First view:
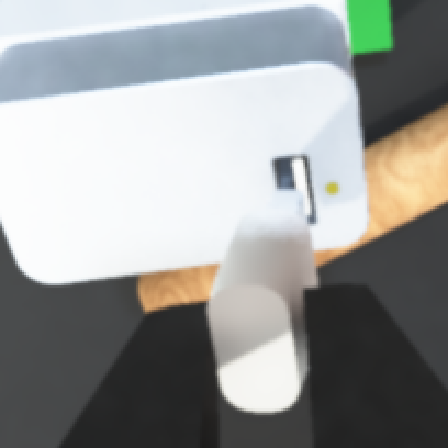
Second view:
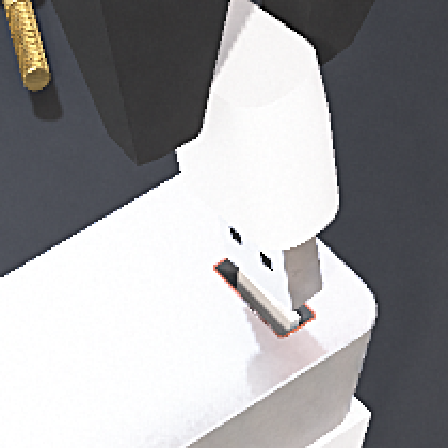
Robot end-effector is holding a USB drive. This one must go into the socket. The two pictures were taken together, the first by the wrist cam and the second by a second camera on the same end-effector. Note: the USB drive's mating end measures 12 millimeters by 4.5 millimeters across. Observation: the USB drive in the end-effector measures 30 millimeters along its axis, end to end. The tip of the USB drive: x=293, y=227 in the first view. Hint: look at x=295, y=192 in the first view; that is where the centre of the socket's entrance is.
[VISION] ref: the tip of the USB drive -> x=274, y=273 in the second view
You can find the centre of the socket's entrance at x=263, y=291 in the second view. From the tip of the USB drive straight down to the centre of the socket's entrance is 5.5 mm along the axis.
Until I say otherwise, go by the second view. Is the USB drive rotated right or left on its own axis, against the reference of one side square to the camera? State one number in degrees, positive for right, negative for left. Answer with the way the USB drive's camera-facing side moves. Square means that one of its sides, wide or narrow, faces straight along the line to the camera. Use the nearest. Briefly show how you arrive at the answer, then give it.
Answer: Across its tip, its midline runs from x=258, y=285 to x=290, y=261
Square to the camera, that would run from x=254, y=278 to x=294, y=268
So it's rolled about 31° right
=> 31

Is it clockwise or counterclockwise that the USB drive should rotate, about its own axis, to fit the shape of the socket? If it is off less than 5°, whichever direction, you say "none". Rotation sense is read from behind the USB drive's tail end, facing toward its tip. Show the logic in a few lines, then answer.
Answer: Across its tip, its midline runs from x=258, y=285 to x=290, y=261
Matched to the socket, that would run from x=258, y=285 to x=290, y=260
So it's rolled about 0°
=> none

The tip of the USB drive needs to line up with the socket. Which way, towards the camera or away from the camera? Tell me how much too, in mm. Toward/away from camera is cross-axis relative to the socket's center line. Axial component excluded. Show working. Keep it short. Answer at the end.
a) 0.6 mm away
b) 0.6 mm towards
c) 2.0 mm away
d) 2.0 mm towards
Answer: The second view: tip at x=274, y=273, socket at x=263, y=291
The first view: tip at x=293, y=227, socket at x=295, y=192
Let g be the gap along the axis, d the offset away from the second view's camera, and s the offset to the right in the second view
s ≈ 0.8 mm
In the second view it looks 2.1 mm out along the axis: 0.65 g + 0.76 d = 2.1
In the first view it looks 4.9 mm out along the axis: 0.58 g - 0.59 d + 0.56 s = 4.9
Solving: g = 5.6 mm, d = -2.0 mm
=> c

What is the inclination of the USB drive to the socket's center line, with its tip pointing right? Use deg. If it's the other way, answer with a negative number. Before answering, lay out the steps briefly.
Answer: Tip at x=274, y=273
20 mm back along its center line: x=248, y=130
If it were straight, that would be at x=299, y=131
The difference has a component of 50.7 px left
At about 10.23 px/mm, that's 50.7 / 10.23 = 5.0 mm
Its tail end leans asin(5.0 / 20) = 14° that way, so its tip points right
=> 14
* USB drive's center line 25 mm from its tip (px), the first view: x=261, y=327
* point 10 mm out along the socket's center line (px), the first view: x=299, y=235
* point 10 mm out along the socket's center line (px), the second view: x=274, y=228
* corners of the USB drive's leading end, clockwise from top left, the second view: x=225, y=257, x=257, y=233, x=325, y=289, x=292, y=314
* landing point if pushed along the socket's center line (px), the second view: x=268, y=306
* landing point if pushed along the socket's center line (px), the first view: x=291, y=204
